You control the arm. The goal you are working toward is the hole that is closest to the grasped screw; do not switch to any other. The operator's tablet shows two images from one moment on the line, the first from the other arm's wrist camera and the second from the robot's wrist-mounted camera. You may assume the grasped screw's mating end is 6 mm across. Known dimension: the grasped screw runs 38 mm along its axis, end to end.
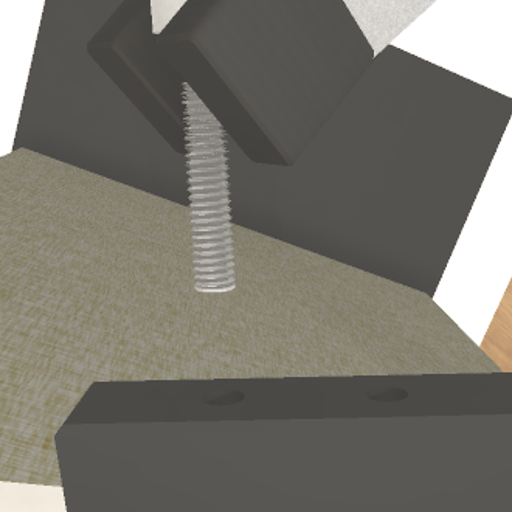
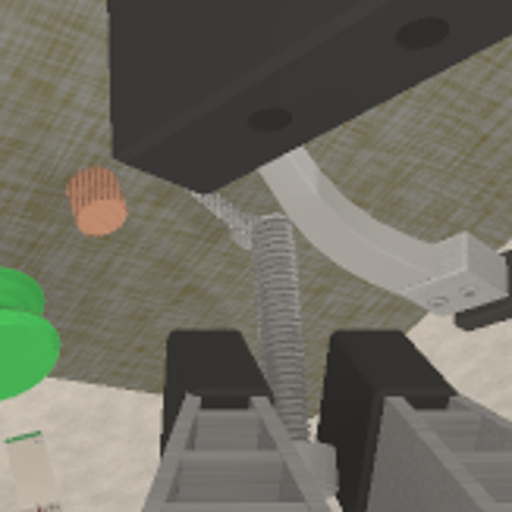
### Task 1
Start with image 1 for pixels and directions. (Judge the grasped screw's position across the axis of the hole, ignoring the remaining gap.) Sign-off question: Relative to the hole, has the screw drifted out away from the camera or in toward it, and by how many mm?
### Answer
Out away from the camera, 0.9 mm
